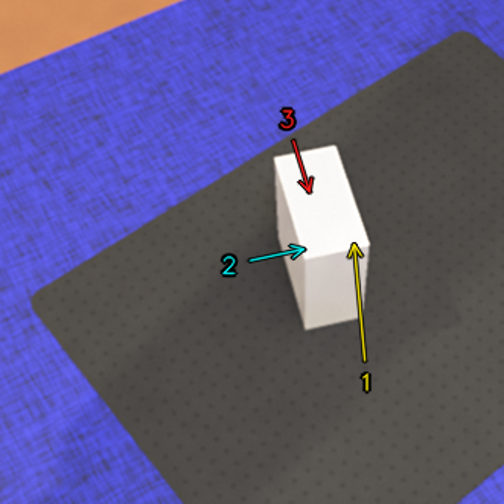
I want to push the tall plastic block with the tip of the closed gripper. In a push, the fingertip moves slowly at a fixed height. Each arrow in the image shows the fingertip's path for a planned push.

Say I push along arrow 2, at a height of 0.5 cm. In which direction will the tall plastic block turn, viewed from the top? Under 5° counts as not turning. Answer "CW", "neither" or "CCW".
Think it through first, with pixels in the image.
The push goes from (249, 260) to (303, 249).
In the image, it goes mostly right.
The center of mass is at (319, 240). Projected to the push's height, it's at (319, 271).
The push's line passes above the center of mass.
Pushing right, above the center of mass, turns it clockwise.
Answer: CW
